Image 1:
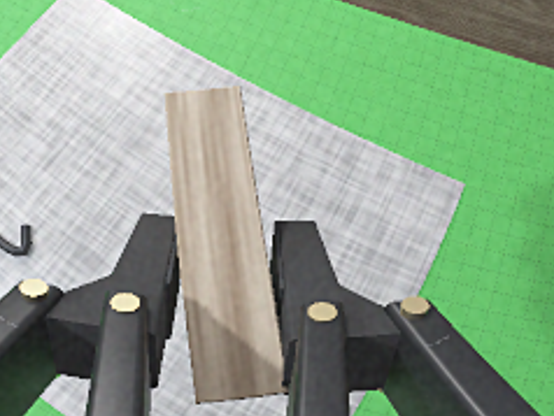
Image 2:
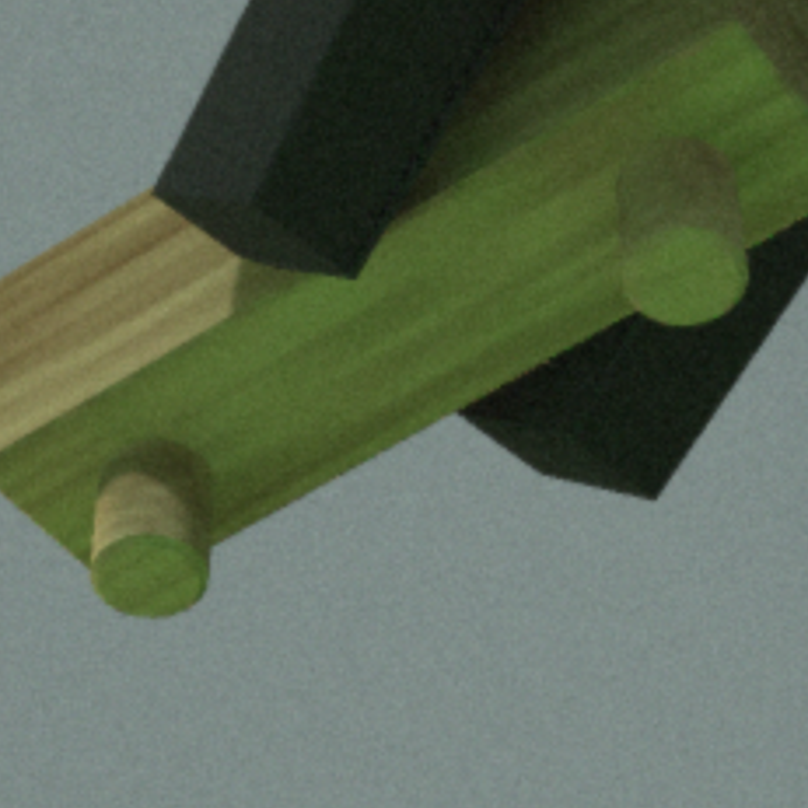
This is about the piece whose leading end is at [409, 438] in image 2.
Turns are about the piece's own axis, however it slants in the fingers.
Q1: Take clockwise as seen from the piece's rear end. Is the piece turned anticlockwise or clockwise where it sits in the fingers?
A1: Anticlockwise
